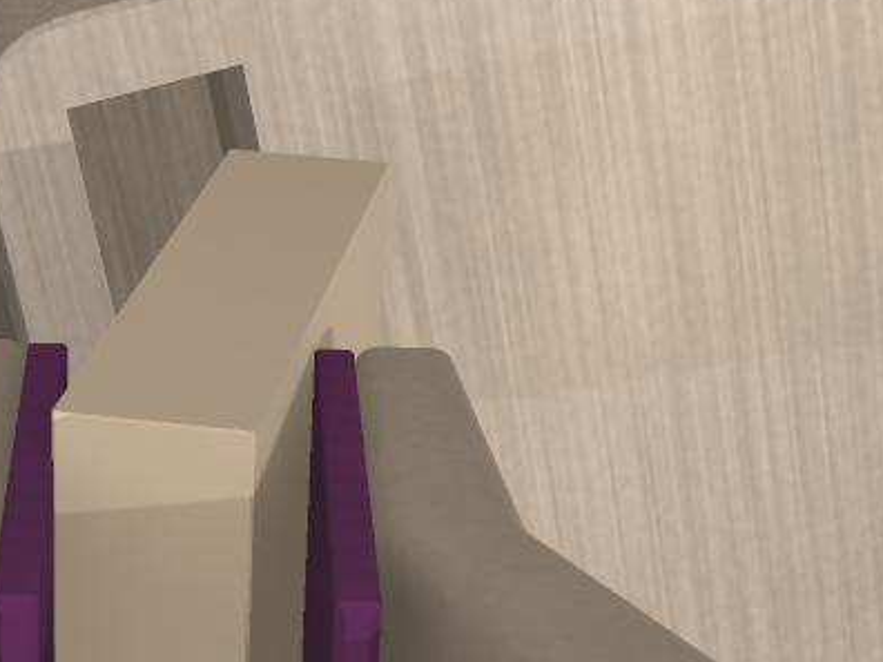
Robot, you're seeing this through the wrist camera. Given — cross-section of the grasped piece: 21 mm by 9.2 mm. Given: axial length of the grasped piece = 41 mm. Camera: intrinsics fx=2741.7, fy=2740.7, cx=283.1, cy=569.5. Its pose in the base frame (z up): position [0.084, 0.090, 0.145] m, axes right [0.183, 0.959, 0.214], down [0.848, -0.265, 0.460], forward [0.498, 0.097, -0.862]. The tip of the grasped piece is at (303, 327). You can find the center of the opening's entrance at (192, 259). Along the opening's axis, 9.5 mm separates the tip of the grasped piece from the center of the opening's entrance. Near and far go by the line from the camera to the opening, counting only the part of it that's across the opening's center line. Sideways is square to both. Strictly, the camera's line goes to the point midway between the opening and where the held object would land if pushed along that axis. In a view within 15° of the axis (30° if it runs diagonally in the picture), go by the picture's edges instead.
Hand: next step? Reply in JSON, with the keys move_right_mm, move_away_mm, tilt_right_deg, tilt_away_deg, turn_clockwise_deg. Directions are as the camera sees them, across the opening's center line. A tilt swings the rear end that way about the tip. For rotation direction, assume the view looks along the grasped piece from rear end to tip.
{"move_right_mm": -3.9, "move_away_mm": -3.0, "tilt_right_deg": 19, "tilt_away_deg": 13, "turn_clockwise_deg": -13}
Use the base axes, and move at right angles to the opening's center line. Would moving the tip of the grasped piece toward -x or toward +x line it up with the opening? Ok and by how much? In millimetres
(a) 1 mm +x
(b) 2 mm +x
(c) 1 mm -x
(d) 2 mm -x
d
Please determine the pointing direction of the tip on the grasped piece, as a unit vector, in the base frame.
[0.12, 0.37, -0.92]
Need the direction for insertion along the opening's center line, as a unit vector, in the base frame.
[0.00, 0.00, -1.00]
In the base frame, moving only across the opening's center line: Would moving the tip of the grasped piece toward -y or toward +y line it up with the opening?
-y
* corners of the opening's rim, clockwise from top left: (66, 109), (242, 63), (310, 399), (146, 443)
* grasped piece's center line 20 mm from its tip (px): (237, 459)
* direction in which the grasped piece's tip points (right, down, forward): [0.18, -0.42, 0.89]
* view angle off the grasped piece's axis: 22.6°
